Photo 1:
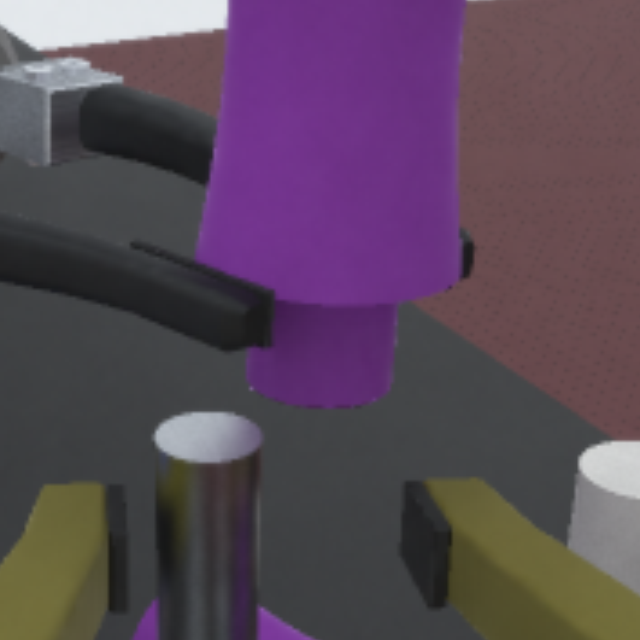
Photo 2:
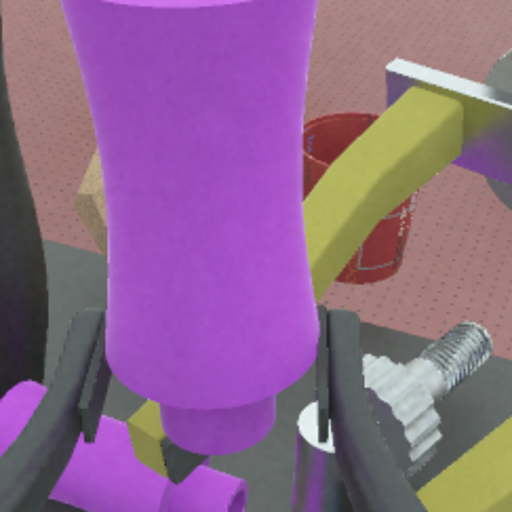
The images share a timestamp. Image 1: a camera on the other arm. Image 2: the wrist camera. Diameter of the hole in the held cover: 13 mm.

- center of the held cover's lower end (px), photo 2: (218, 415)
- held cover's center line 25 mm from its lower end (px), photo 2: (210, 284)
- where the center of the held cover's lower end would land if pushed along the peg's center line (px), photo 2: (218, 419)
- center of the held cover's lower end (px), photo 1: (317, 381)

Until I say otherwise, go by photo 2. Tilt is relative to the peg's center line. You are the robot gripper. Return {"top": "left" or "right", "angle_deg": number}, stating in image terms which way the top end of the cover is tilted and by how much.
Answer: {"top": "left", "angle_deg": 4}

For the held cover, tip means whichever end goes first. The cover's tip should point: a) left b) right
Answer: a
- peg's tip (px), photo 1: (208, 436)
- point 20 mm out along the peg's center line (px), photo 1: (208, 277)

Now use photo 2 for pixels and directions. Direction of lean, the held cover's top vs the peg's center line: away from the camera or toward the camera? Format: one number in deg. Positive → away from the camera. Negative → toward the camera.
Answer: -1

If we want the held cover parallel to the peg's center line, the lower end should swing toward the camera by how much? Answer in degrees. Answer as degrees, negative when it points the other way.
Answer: +1
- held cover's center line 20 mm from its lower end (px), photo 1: (329, 225)
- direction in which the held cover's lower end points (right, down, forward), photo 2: [0.00, 0.84, 0.55]
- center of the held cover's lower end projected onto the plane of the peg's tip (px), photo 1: (317, 387)
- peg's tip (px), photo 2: (338, 424)
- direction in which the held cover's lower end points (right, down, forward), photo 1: [-0.01, 0.91, 0.41]

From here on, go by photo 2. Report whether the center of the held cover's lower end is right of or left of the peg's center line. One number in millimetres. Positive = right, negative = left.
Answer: -18.8

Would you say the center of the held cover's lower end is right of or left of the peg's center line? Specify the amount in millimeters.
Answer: 18.8 mm left

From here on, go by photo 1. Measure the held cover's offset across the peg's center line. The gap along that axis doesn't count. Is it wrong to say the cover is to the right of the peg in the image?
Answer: No

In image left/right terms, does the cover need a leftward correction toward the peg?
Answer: Yes
